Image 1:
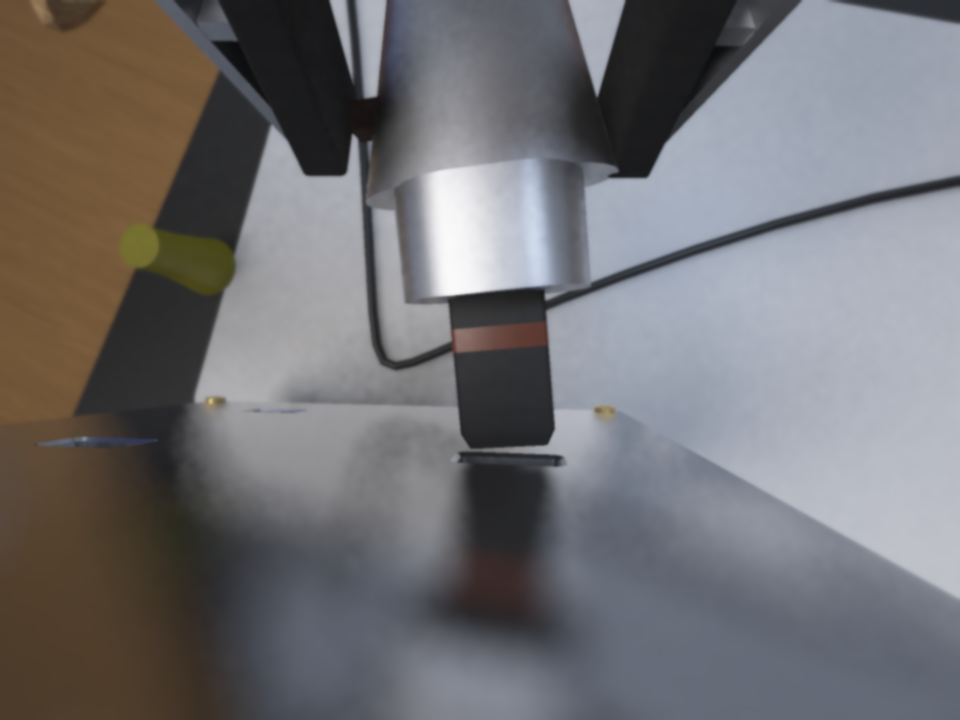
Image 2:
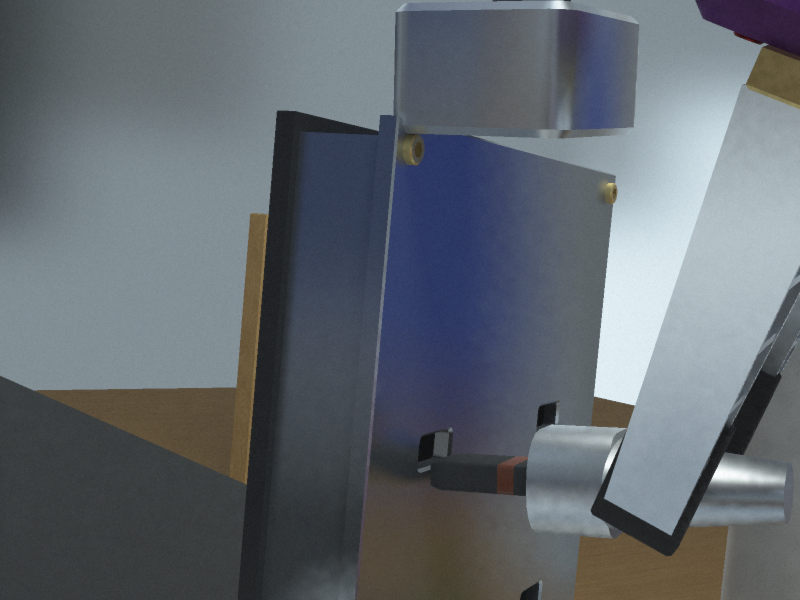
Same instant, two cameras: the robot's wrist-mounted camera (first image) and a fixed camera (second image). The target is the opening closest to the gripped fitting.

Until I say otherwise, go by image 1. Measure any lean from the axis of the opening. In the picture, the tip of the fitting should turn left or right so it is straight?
left

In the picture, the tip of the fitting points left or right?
right

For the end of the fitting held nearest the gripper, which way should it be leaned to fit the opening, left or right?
right

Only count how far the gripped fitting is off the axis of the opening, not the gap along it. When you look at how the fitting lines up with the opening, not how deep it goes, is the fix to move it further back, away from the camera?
No

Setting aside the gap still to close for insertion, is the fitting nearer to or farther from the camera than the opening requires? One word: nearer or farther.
farther

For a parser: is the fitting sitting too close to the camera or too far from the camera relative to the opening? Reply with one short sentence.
It is too far from the camera.

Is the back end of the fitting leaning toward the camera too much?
Yes

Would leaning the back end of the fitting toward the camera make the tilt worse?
Yes

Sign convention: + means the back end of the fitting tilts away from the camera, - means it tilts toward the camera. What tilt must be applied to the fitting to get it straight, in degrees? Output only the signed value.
+5
